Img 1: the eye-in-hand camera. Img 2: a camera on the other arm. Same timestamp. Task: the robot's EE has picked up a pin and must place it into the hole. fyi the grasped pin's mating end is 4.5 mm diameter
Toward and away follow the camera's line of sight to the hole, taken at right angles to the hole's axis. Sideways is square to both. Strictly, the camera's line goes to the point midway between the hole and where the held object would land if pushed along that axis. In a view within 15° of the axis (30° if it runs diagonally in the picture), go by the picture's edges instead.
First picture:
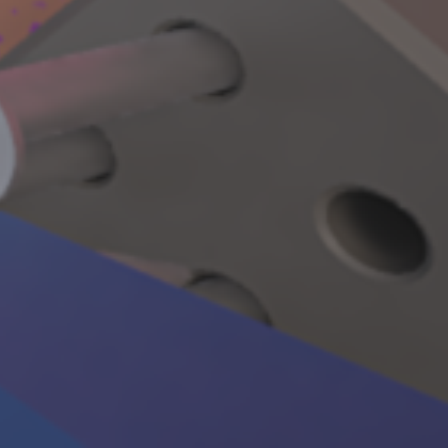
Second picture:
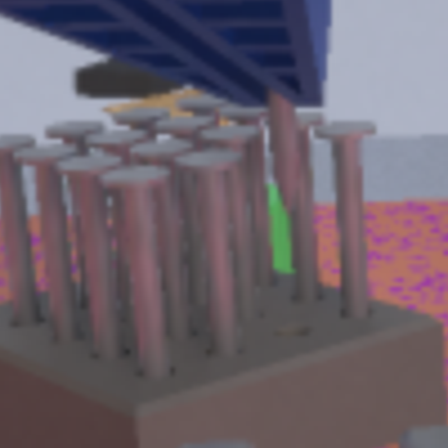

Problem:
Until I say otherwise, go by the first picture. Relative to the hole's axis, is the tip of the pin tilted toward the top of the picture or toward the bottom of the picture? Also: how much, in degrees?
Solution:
2° down

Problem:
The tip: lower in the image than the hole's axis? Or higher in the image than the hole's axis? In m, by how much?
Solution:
0.0015 m higher

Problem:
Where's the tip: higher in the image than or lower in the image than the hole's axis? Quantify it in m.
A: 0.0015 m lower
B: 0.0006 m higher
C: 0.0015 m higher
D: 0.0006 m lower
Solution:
C

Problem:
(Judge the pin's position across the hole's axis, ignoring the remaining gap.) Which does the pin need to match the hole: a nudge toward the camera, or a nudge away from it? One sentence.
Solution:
It needs a nudge toward the camera.

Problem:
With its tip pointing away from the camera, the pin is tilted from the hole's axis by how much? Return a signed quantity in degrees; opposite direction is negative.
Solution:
-2
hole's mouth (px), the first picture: [371, 233]
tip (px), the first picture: [184, 270]
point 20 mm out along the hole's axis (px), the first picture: [205, 297]
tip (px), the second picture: [288, 216]
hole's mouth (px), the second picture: [292, 331]
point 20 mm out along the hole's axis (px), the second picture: [283, 207]
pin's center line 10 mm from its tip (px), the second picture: [284, 152]
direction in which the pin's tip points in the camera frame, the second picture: [0.06, 0.95, 0.31]
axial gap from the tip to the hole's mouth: 0.0181 m
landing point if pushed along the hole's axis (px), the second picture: [296, 327]
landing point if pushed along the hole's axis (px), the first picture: [333, 216]

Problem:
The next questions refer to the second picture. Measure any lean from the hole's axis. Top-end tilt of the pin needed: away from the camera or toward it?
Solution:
The top end needs tilting 3° toward the camera.

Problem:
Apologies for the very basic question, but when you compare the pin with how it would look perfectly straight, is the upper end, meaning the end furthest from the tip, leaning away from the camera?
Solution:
Yes
